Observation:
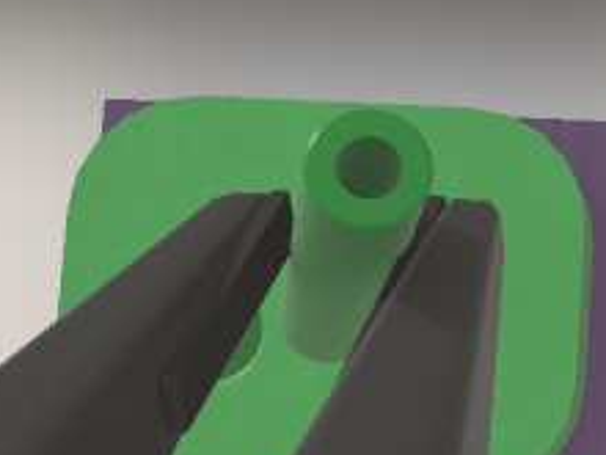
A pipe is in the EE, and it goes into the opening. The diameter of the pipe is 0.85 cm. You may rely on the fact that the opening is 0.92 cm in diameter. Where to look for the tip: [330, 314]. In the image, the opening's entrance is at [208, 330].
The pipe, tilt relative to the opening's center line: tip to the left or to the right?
left
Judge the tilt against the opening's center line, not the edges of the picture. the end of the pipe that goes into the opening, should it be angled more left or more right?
right
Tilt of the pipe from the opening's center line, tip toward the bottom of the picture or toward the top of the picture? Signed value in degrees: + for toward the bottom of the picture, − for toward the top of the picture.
7.8
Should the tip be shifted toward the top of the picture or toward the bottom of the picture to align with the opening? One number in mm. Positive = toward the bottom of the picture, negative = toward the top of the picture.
0.9
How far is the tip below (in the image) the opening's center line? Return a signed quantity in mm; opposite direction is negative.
-0.9
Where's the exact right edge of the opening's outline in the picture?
[261, 331]
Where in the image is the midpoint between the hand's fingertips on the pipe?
[363, 216]
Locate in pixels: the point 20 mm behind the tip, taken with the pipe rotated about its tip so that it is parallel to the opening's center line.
[287, 297]
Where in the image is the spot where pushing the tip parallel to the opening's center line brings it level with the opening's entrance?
[348, 322]
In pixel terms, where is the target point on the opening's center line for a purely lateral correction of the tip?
[184, 323]
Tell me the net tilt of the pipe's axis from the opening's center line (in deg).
14.1 degrees
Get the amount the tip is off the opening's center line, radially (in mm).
12.3 mm
